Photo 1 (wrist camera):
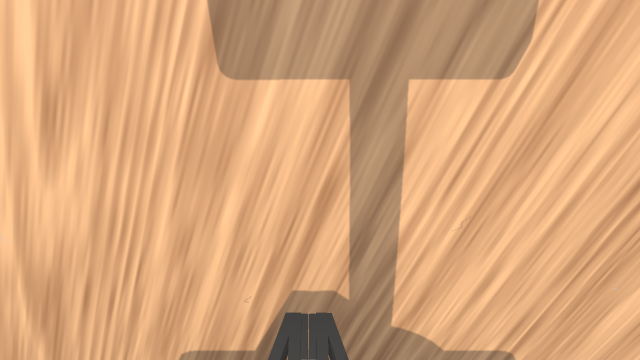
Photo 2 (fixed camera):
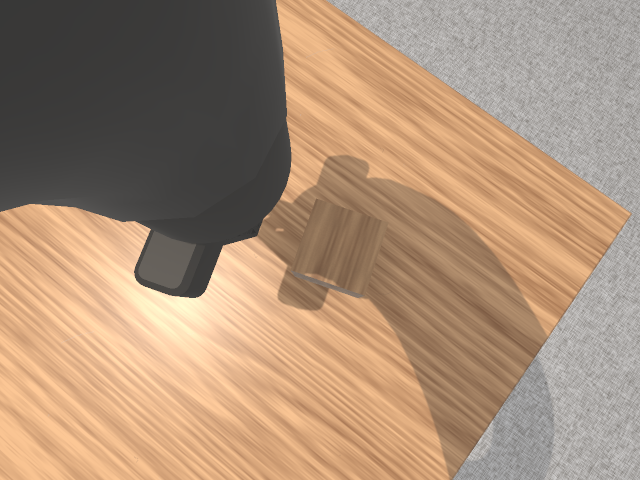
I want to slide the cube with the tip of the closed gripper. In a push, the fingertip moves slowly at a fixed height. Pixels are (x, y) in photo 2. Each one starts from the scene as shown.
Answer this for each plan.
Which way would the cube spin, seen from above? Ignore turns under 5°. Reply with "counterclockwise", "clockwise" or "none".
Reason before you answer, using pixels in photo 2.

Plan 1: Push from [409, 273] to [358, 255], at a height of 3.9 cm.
Center of mass: [338, 251]
The line of the push goes through the center of mass.
That leaves almost no lever to turn it.
Answer: none

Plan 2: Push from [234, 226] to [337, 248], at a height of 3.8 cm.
Center of mass: [338, 251]
The line of the push goes through the center of mass.
That leaves almost no lever to turn it.
Answer: none

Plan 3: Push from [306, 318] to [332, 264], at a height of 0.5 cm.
Center of mass: [338, 251]
The line of the push goes through the center of mass.
That leaves almost no lever to turn it.
Answer: none

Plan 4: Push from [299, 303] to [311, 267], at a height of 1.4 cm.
Center of mass: [338, 251]
Looking along the push, its line passes 1.5 cm left of the center of mass.
Pushing on the left turns it clockwise.
Answer: clockwise

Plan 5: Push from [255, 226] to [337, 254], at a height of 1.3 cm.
Center of mass: [338, 251]
The line of the push goes through the center of mass.
That leaves almost no lever to turn it.
Answer: none

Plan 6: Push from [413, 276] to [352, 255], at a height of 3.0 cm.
Center of mass: [338, 251]
The line of the push goes through the center of mass.
That leaves almost no lever to turn it.
Answer: none
